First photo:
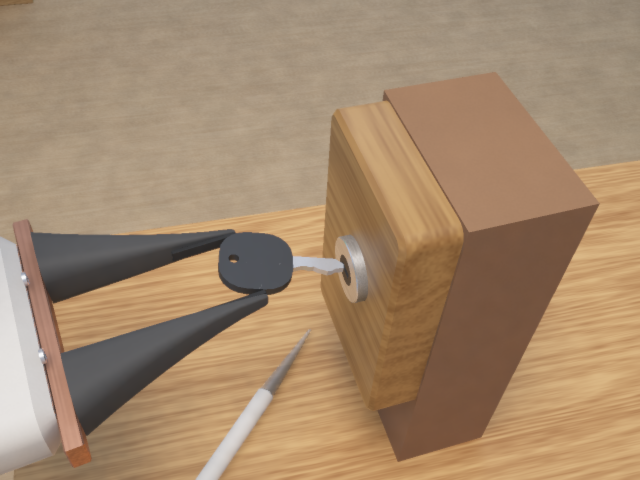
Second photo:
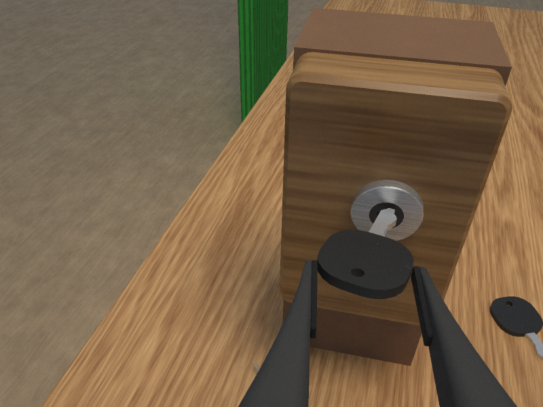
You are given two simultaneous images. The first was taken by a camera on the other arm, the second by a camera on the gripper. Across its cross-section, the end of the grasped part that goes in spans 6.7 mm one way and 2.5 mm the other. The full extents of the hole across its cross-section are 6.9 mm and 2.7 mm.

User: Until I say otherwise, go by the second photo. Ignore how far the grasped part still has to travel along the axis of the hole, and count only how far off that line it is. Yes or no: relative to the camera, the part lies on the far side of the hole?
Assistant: No
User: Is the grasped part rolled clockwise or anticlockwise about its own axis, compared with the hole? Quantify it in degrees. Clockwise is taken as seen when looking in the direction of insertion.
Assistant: Anticlockwise, 1°
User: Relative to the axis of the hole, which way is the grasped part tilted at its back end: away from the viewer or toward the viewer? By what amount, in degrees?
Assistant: Toward, 9°
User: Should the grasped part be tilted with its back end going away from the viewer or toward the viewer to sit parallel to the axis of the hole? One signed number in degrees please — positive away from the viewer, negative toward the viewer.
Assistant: 9
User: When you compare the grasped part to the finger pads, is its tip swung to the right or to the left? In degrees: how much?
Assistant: Right, 21°
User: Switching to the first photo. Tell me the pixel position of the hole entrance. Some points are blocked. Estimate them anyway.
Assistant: (345, 270)
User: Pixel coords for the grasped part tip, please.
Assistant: (342, 268)
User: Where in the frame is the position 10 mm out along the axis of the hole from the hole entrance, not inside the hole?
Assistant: (321, 275)
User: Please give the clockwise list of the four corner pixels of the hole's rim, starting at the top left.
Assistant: (342, 261), (348, 274), (348, 279), (342, 265)
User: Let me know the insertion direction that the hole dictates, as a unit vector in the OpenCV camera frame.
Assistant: [0.95, -0.20, 0.22]
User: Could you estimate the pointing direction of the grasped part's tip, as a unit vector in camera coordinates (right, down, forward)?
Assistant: [0.98, 0.07, 0.16]
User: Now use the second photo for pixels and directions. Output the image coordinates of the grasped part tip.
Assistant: (391, 211)
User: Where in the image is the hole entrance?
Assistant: (386, 215)
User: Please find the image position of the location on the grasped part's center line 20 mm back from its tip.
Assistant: (376, 239)
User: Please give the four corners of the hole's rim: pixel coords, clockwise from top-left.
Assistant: (377, 211), (396, 214), (395, 219), (376, 217)
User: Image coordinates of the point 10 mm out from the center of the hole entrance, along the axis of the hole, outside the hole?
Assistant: (385, 233)
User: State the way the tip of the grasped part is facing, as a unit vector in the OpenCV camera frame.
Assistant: [0.44, -0.45, 0.78]
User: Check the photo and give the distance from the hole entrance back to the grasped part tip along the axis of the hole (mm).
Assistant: 1.8 mm
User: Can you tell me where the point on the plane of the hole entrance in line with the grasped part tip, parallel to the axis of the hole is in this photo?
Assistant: (391, 208)
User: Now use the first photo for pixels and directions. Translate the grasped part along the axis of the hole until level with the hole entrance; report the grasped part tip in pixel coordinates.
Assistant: (347, 267)
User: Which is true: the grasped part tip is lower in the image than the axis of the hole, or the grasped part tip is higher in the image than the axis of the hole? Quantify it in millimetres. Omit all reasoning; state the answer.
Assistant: Higher, 1.0 mm
